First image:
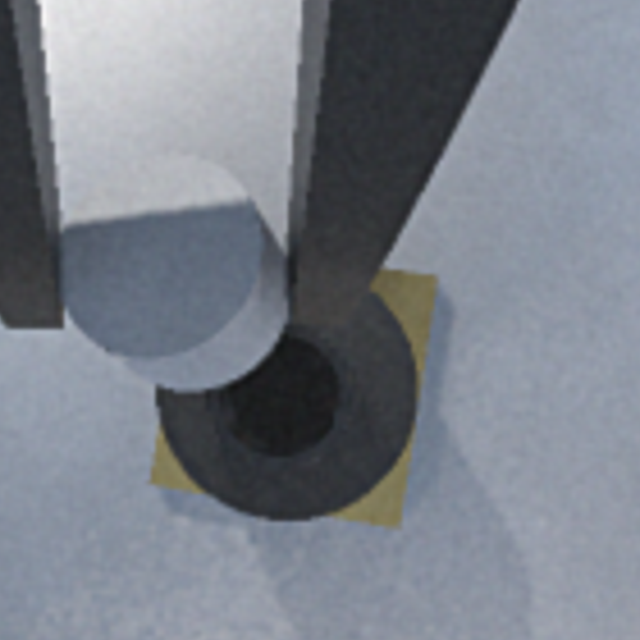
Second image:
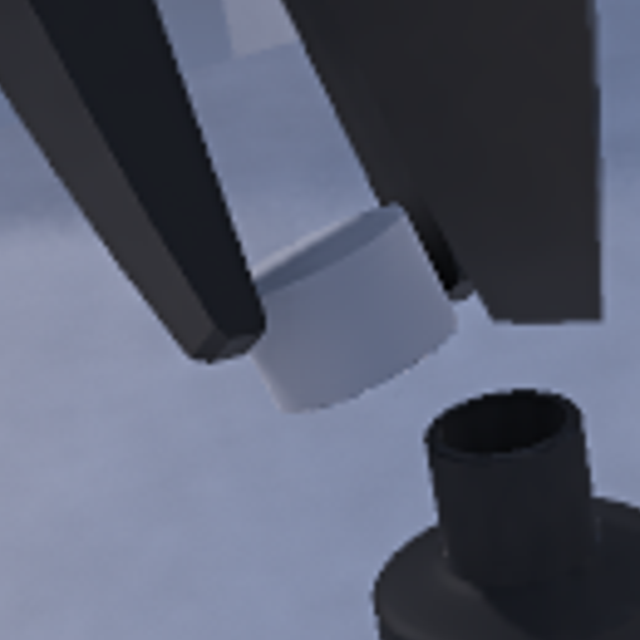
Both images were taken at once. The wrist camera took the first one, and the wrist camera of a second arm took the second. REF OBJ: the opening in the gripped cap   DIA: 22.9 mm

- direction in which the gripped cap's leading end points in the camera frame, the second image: [0.41, 0.88, 0.24]
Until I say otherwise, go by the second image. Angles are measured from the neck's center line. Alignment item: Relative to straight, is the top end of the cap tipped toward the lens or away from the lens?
The top end is tipped 9° away from the lens.
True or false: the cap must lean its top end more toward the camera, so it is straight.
True
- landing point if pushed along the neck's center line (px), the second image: [379, 422]
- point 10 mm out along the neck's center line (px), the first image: [276, 398]
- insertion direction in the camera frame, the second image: [0.12, 0.92, 0.37]
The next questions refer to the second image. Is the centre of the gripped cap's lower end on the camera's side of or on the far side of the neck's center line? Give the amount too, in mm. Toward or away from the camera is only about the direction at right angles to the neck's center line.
far side, 7 mm
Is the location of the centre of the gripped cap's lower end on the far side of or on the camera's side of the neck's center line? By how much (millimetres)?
far side, 7 mm
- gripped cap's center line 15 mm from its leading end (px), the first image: [161, 259]
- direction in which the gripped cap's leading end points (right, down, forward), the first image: [0.30, 0.31, 0.90]
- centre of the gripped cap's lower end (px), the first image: [195, 295]
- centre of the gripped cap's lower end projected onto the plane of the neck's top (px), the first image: [202, 297]
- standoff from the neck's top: 9 mm
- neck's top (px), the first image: [279, 395]
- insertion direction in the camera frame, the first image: [0.12, 0.05, 0.99]
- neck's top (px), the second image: [502, 423]
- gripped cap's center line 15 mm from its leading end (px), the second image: [319, 266]
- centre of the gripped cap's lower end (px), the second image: [369, 363]
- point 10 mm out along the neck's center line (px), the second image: [492, 356]
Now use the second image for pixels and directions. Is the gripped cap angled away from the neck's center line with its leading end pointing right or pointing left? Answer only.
right
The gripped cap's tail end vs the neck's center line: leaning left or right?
left
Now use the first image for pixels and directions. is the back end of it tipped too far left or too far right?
left
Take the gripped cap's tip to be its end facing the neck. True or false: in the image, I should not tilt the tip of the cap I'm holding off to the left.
False
